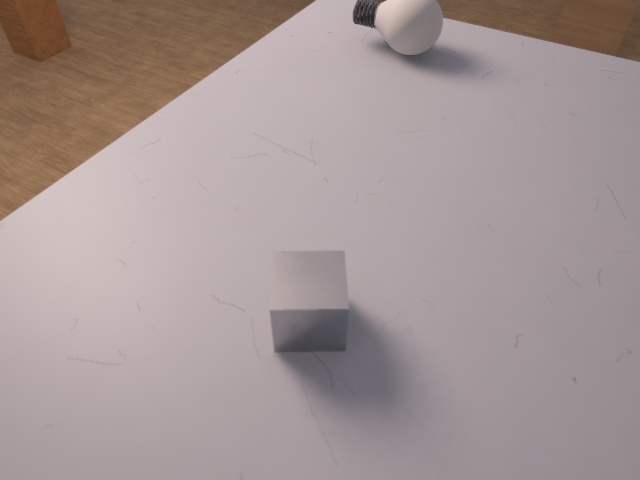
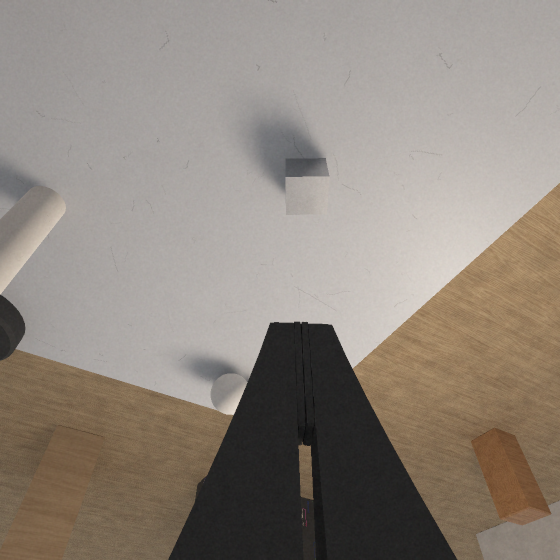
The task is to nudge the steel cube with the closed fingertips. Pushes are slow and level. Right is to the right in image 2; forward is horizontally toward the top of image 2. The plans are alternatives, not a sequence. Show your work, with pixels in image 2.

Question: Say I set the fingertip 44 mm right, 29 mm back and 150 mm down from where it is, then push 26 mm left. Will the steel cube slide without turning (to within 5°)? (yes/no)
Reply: Center of mass: (305, 186)
Path: (359, 187) to (318, 188)
The line of the push goes through the center of mass.
That leaves almost no lever to turn it.
Answer: yes

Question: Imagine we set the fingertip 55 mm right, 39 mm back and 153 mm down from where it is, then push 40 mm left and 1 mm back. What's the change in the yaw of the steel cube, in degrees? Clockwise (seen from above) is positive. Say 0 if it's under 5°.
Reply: Center of mass: (305, 186)
Path: (374, 198) to (313, 199)
Looking along the push, its line passes 10 mm left of the center of mass.
Pushing on the left turns it clockwise.
Answer: 33

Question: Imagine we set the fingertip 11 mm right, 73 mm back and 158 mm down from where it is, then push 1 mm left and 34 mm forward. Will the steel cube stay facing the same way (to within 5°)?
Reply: Center of mass: (305, 186)
Path: (304, 237) to (305, 194)
The line of the push goes through the center of mass.
That leaves almost no lever to turn it.
Answer: Yes.
